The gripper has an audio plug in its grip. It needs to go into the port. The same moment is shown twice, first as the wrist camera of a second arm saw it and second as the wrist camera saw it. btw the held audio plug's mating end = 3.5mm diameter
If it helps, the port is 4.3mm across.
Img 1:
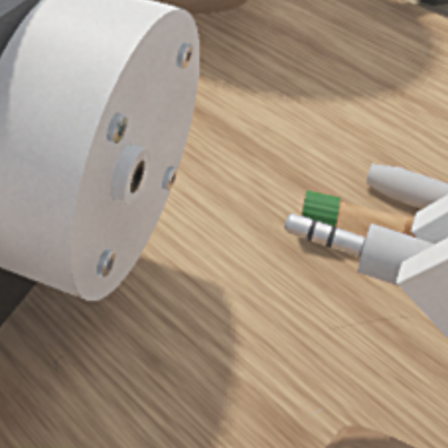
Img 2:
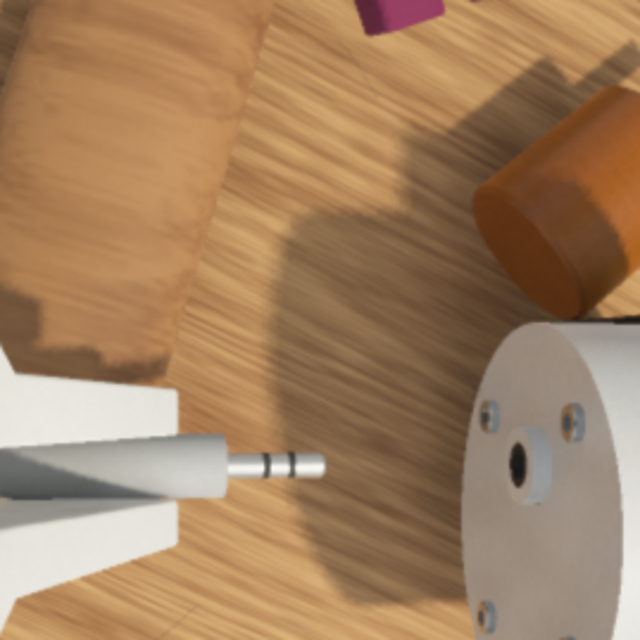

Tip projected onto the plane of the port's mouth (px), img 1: [136, 172]
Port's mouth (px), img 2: [518, 465]
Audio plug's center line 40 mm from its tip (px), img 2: [27, 466]
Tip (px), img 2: [323, 464]
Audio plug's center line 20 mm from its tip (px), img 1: [399, 259]
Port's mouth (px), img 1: [137, 176]
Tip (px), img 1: [286, 222]
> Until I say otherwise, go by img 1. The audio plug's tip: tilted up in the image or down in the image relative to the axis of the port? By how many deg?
0 deg
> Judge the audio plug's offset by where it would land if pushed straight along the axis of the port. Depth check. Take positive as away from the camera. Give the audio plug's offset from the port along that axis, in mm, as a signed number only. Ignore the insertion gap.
-1.3
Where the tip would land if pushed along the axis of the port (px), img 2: [521, 461]
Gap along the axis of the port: 29.1 mm
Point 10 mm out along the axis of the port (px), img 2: [452, 466]
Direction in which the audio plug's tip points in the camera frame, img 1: [-0.92, -0.27, 0.29]
